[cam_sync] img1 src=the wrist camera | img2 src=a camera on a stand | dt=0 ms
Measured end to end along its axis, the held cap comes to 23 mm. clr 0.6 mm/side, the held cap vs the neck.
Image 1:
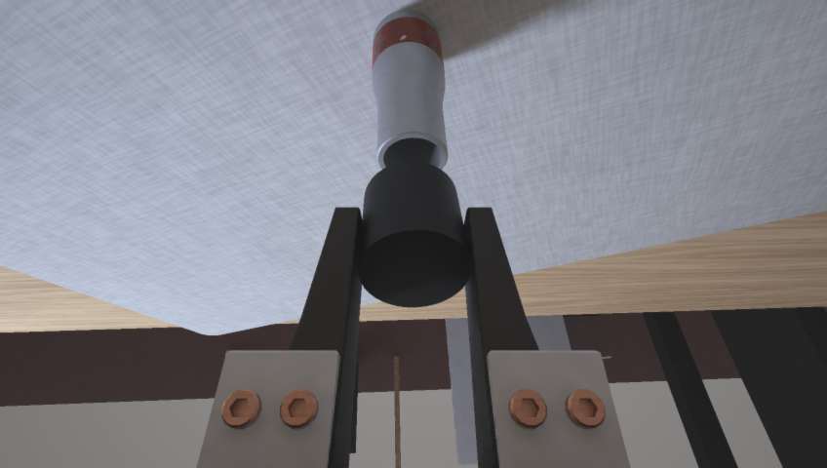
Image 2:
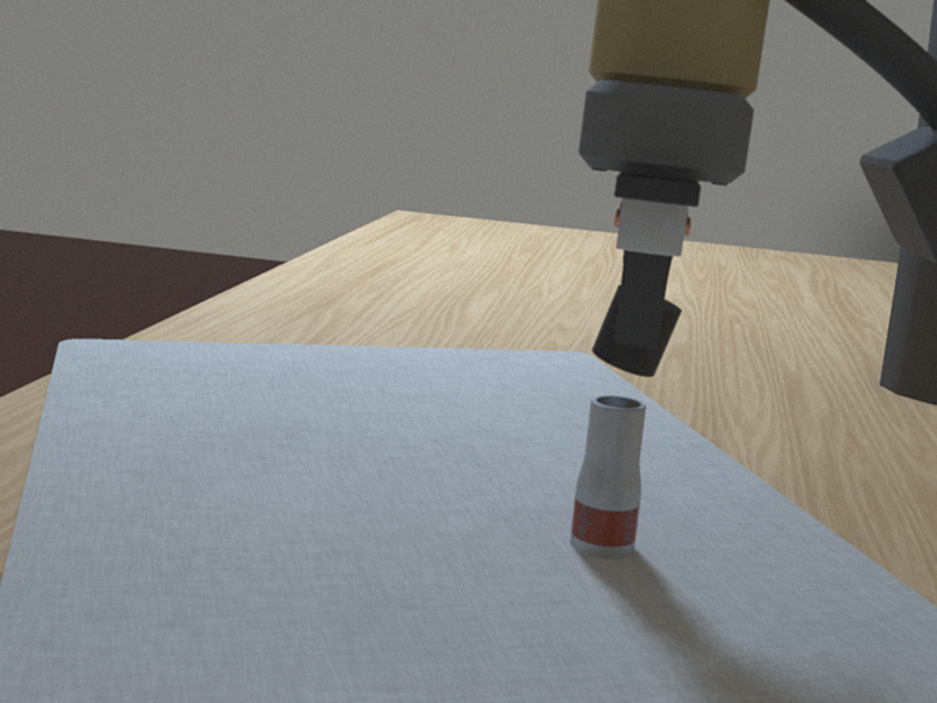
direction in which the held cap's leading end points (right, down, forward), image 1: [-0.04, -0.67, 0.74]
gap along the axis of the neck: 13 mm

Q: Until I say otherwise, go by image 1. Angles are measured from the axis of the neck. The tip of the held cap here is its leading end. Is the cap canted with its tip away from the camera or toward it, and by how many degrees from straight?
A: Tip away from the camera, 15.8°

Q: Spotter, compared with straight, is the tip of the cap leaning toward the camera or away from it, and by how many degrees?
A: Away from the camera, 15.8°
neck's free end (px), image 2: (618, 402)
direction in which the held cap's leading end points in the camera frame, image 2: [-0.35, 0.90, 0.26]
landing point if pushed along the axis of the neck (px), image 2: (618, 401)
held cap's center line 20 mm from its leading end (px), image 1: (414, 262)
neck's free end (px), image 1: (412, 159)

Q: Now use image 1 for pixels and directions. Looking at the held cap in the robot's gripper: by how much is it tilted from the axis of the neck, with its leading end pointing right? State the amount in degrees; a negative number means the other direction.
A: -0.7

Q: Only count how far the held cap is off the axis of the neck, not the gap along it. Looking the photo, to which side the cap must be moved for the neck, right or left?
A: Right

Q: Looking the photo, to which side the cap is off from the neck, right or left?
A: Left
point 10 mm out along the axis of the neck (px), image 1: (414, 190)
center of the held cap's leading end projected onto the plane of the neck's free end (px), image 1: (409, 159)
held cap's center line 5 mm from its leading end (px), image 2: (628, 348)
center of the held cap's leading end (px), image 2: (622, 362)
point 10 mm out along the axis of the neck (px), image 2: (622, 372)
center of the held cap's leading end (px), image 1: (410, 200)
